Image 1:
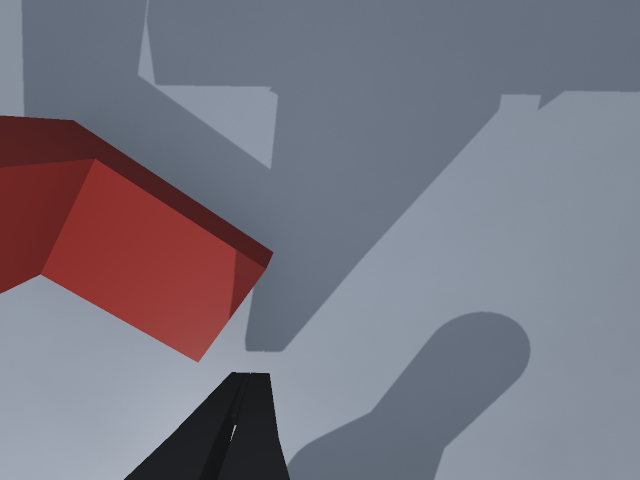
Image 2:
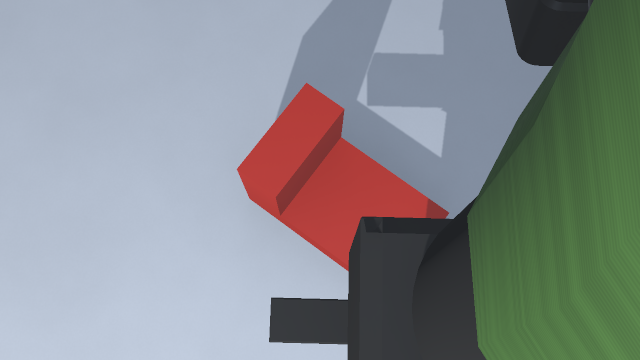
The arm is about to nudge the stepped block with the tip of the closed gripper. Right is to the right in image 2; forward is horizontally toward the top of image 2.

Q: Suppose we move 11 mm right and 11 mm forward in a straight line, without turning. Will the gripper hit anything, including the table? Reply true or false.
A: false
